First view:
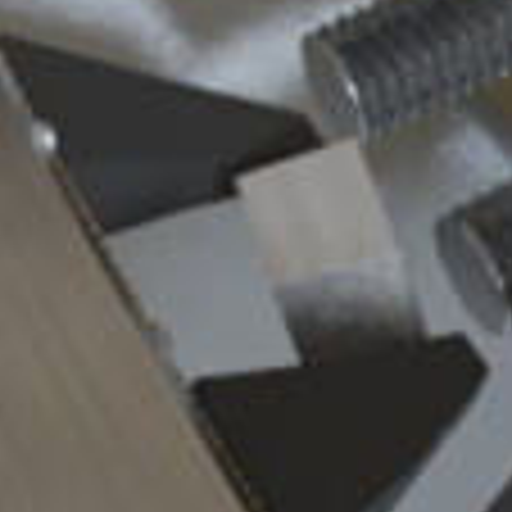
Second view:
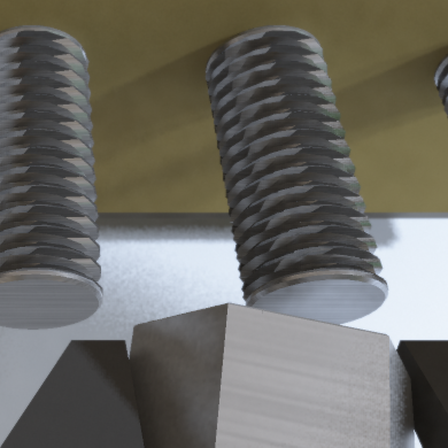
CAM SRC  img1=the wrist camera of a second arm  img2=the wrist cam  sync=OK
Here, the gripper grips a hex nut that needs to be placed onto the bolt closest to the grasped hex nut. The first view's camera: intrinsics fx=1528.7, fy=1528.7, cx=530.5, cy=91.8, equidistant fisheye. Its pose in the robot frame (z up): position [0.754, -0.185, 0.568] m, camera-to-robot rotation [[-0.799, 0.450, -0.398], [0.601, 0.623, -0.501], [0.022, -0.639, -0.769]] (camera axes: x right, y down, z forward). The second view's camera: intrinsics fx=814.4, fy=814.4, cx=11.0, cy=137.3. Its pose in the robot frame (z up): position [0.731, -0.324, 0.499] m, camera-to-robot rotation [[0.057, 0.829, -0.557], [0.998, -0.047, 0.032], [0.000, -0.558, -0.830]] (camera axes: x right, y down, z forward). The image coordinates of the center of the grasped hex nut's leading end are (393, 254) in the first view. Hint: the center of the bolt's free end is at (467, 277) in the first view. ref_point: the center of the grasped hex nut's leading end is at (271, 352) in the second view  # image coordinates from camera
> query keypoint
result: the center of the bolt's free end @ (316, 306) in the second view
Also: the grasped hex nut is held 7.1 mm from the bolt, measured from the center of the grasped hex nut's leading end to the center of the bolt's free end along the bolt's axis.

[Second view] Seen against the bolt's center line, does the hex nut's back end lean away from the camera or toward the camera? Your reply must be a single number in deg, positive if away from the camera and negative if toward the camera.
0

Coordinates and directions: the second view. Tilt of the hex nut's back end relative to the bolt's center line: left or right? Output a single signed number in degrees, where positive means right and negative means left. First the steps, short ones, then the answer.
Leading end at (271, 352)
10 mm back along its center line: (266, 428)
If it were straight, that would be at (285, 429)
The difference has a component of 18.4 px left
At about 8.1 px/mm, that's 18.4 / 8.1 = 2.3 mm
Its back end leans asin(2.3 / 10) = 13° that way, so its leading end points right
So: -13

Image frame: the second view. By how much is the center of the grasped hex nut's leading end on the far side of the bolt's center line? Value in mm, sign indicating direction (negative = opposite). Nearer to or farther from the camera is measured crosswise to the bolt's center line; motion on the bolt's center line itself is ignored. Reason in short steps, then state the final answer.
The second view: leading end at (271, 352), bolt at (316, 306)
The first view: leading end at (393, 254), bolt at (467, 277)
Let g be the gap along the axis, d the offset away from the second view's camera, and s the offset to the right in the second view
s ≈ -7.1 mm
In the second view it looks 5.2 mm out along the axis: 0.93 g + 0.35 d + 0.01 s = 5.2
In the first view it looks -7.7 mm across the axis (down is positive): 0.75 d + 0.66 s = -7.7
Solving: g = 7.2 mm, d = -4.0 mm
So: -4.0
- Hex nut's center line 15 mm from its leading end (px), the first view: (290, 290)
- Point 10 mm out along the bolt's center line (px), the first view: (405, 311)
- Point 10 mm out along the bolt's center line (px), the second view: (332, 376)
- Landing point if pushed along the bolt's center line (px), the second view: (261, 302)
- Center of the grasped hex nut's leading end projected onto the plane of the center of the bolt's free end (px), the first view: (437, 231)

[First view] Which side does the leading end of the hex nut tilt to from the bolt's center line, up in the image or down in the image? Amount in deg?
Down, 8°

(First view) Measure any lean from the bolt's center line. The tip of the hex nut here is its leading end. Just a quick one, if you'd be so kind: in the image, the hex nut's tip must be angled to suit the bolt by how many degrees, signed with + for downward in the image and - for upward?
-8°
